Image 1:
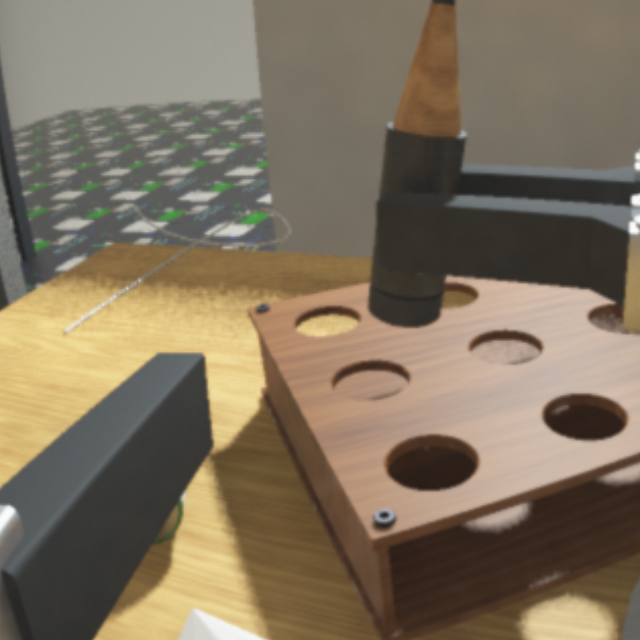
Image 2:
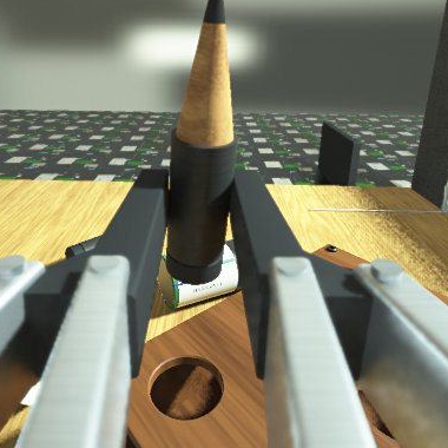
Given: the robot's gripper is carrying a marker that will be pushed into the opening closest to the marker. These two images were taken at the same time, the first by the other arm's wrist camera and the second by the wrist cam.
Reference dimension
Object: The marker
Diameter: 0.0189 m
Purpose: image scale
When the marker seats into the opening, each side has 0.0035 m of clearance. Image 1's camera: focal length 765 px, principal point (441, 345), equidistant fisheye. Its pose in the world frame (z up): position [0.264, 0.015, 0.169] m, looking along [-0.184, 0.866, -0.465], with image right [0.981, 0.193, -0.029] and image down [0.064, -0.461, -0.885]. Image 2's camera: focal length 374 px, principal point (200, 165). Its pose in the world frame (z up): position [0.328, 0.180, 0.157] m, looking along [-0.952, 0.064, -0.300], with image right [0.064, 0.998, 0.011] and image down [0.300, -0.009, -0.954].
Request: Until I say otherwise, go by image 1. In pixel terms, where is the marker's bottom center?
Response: (403, 313)
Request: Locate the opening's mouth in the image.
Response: (431, 461)
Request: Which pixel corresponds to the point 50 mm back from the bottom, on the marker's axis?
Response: (428, 120)
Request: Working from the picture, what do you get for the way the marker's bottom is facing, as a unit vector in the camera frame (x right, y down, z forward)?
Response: [-0.13, 0.89, 0.44]
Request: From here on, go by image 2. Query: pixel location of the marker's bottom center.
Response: (193, 267)
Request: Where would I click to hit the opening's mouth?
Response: (186, 384)
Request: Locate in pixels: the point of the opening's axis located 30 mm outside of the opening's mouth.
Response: (185, 314)
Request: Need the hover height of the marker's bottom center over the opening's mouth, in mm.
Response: 43.8 mm
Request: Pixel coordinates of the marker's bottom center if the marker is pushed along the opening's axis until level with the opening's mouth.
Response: (193, 369)
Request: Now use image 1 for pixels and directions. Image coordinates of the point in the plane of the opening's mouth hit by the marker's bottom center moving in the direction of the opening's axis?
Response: (412, 453)
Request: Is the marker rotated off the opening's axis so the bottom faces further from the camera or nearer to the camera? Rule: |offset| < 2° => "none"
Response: none
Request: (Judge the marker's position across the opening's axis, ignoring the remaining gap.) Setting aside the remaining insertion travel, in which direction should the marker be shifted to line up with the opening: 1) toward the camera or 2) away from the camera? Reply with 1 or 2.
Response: 1
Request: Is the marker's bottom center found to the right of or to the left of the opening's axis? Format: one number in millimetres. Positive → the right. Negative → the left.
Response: -5.4
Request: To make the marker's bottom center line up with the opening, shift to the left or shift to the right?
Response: Right
